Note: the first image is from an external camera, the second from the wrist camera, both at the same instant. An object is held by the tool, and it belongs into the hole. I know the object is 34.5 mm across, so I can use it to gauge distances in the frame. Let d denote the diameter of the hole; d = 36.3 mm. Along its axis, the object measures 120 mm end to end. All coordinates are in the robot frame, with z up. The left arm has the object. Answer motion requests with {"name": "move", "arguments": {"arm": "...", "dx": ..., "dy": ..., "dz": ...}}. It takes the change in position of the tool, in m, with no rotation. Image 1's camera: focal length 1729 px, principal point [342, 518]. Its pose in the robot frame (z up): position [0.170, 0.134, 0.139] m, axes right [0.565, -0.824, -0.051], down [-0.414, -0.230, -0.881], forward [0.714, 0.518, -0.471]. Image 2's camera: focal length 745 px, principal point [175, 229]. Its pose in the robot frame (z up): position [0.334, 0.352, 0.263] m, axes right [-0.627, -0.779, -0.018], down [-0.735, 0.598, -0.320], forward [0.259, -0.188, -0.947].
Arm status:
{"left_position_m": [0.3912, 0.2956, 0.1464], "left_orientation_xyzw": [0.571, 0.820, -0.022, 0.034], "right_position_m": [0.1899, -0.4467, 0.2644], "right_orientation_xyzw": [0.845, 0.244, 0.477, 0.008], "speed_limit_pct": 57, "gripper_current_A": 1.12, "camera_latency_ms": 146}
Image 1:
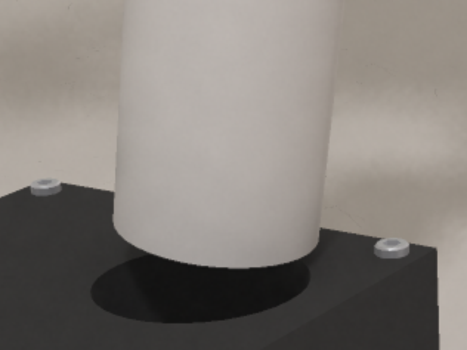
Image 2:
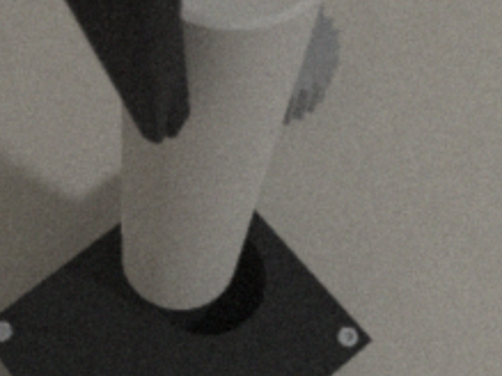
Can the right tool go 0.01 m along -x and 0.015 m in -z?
{"name": "move", "arguments": {"arm": "right", "dx": -0.0100, "dy": 0.0000, "dz": -0.0150}}
